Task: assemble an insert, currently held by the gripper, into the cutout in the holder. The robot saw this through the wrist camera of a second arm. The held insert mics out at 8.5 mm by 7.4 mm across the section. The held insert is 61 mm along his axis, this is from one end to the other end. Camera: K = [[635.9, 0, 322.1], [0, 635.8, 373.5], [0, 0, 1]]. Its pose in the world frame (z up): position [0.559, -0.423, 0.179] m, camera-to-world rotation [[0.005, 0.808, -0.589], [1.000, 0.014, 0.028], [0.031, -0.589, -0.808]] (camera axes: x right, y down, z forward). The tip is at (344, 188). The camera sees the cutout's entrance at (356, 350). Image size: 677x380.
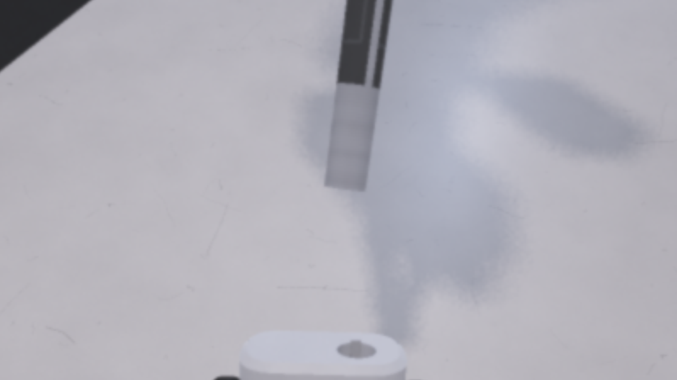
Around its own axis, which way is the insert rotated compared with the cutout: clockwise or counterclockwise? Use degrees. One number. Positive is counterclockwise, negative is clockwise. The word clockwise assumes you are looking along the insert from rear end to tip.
-6

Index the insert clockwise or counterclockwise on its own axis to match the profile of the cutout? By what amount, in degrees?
counterclockwise, 6°

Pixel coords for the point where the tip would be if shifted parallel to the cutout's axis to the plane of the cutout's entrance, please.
(338, 346)

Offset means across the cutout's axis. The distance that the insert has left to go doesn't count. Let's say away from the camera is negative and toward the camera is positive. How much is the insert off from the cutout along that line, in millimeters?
-1.4 mm

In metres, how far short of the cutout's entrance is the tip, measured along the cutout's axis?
0.0298 m

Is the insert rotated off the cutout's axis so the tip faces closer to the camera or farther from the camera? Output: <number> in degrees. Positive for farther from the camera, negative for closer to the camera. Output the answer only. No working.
-7

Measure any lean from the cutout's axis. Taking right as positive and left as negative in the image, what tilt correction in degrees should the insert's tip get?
5°

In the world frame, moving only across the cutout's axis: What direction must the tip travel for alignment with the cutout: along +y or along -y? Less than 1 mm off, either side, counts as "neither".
+y

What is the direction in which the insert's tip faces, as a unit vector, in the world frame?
[0.56, -0.10, -0.82]

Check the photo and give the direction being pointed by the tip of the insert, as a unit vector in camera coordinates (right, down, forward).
[-0.12, 0.94, 0.33]

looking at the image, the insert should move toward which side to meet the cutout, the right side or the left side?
the right side

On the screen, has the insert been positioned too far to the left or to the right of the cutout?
It has been positioned too far to the left.

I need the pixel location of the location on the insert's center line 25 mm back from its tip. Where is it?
(366, 27)

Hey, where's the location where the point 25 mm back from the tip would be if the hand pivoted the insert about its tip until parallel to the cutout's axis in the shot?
(351, 23)

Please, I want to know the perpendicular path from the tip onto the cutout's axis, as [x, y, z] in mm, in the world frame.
[1.5, 3.4, 0.8]

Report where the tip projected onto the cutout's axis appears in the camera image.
(365, 190)
